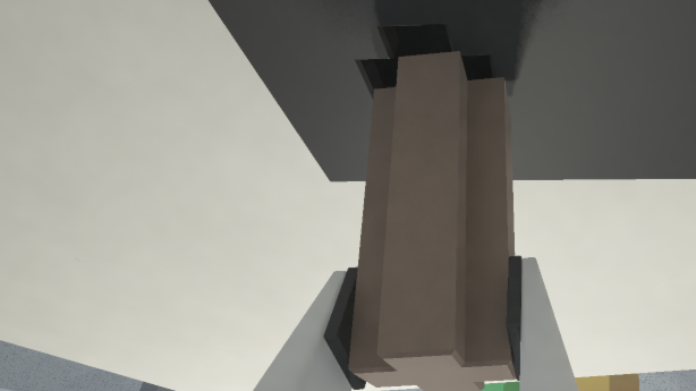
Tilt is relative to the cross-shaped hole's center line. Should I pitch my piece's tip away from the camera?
Yes.
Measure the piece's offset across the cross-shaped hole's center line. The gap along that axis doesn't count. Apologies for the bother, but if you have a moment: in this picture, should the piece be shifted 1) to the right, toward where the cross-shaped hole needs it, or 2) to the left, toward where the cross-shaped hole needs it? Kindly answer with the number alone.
2
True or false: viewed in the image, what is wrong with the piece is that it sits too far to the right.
True
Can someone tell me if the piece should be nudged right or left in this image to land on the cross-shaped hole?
It should be nudged left.
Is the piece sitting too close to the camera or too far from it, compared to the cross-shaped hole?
Too close
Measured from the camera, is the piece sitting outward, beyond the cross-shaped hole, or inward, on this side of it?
Inward
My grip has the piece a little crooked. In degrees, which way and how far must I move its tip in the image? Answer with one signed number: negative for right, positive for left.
-6.0°
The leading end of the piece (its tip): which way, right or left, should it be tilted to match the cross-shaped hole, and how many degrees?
Right, 6.0°
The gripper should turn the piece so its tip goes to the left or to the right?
So the tip goes to the right.
